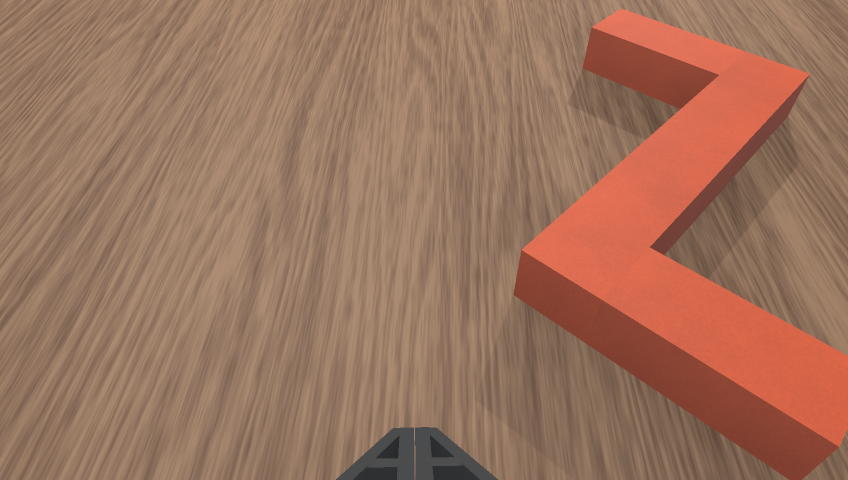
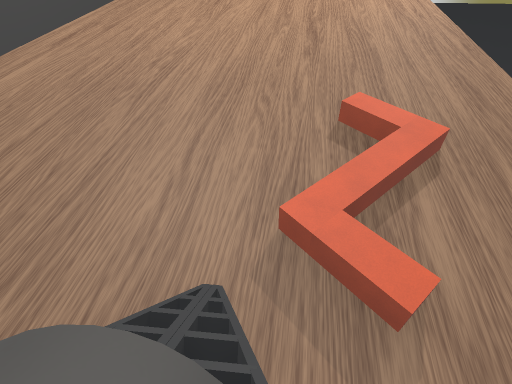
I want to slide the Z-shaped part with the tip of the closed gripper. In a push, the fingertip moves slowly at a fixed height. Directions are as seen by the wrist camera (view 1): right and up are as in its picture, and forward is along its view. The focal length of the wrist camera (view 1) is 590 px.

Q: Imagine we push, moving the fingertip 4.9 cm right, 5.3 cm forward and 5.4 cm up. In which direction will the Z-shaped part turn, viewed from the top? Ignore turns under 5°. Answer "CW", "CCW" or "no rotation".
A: CW
